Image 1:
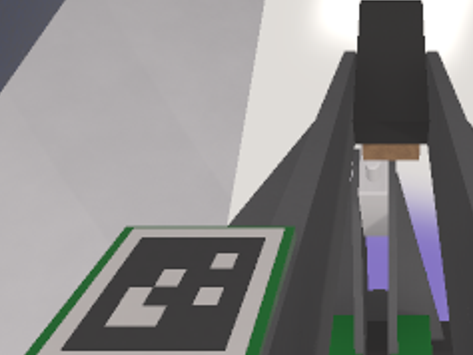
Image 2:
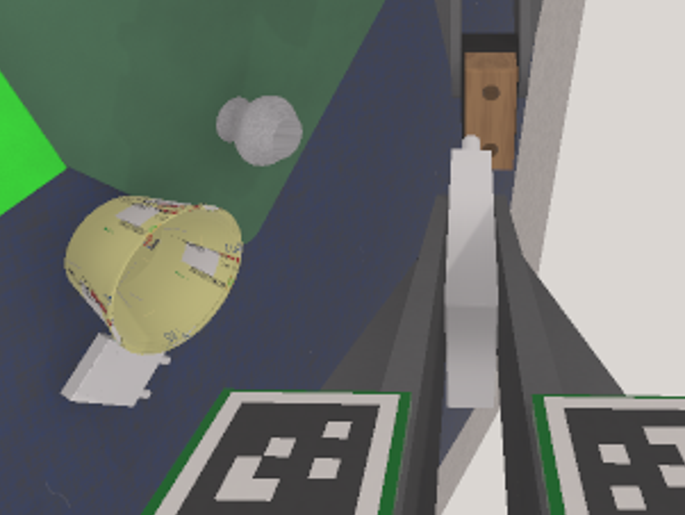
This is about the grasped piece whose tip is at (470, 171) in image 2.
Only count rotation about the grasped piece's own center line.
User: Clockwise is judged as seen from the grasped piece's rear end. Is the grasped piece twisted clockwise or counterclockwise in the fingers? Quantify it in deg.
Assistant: 0°
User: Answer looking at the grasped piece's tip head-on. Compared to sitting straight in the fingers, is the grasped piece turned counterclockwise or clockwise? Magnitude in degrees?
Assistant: 0°
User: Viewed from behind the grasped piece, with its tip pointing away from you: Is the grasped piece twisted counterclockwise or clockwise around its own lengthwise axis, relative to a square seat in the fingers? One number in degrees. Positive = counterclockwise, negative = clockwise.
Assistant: 0
